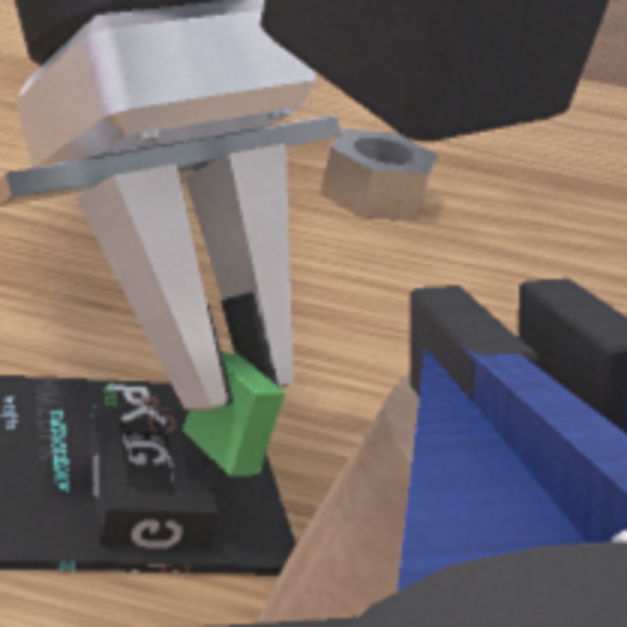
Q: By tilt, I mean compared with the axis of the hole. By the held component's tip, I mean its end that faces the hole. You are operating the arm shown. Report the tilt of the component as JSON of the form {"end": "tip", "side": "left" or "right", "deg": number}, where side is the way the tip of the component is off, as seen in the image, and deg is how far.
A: {"end": "tip", "side": "left", "deg": 5.0}
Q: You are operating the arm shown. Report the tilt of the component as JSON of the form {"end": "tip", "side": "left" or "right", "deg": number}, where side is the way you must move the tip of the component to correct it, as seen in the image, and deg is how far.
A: {"end": "tip", "side": "right", "deg": 5.0}
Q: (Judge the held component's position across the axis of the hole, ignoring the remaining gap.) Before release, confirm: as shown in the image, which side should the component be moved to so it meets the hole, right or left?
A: Left
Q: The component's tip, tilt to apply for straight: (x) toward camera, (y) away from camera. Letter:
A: y
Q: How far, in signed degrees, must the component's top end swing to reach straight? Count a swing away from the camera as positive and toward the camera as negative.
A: -12.8°
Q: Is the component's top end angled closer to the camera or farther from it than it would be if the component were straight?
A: It's angled farther from the camera.
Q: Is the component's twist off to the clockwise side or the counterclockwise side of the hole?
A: counterclockwise
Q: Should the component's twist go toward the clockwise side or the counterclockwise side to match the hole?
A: clockwise
